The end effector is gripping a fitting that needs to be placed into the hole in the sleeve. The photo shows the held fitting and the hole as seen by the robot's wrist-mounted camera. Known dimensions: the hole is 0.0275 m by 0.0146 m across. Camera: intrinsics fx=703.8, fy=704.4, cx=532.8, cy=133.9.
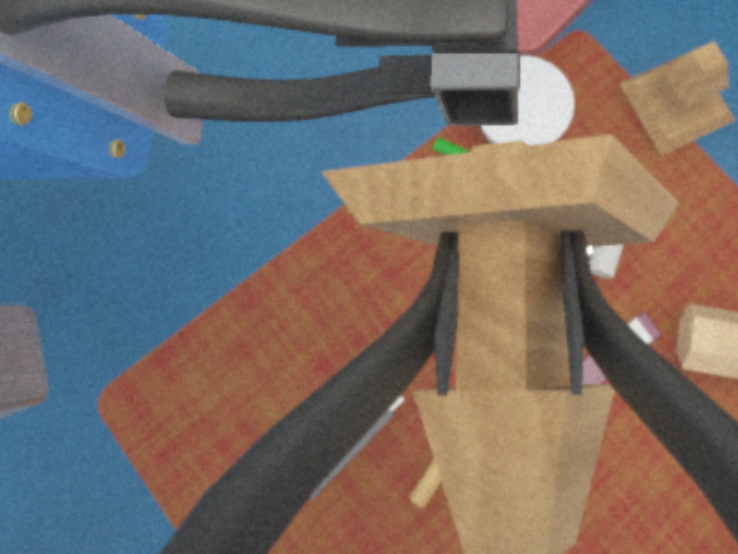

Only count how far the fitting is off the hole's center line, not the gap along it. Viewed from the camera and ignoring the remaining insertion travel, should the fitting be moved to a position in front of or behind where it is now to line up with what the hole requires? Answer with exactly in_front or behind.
behind

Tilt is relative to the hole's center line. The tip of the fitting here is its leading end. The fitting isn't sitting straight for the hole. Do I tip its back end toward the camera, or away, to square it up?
Away

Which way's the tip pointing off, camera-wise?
Away from the camera.

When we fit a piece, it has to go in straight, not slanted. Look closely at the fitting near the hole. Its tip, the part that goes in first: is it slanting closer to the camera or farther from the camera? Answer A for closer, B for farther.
B

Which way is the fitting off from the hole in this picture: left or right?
right
